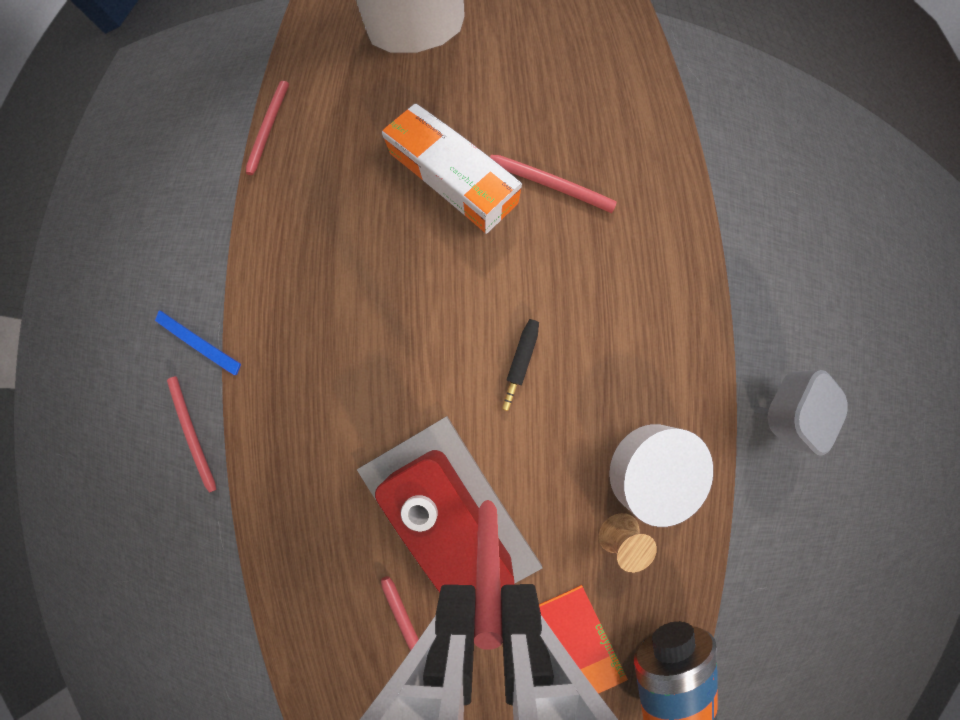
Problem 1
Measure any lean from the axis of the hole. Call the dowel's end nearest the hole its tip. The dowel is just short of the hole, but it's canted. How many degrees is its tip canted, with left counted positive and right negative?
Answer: +3°

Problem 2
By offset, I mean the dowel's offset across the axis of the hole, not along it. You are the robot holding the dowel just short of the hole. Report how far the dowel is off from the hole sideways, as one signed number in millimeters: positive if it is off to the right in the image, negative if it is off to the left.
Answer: +26.6 mm

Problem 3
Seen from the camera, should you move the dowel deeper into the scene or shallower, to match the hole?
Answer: Deeper

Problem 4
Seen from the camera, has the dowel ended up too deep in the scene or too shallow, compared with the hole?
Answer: Too shallow

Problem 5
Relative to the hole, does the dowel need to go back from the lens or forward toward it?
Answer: Back from the lens, 14.4 mm.

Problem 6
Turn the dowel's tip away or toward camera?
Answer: away

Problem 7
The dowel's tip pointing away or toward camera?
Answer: toward

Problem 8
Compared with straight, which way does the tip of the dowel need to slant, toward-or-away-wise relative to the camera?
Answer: Away from the camera
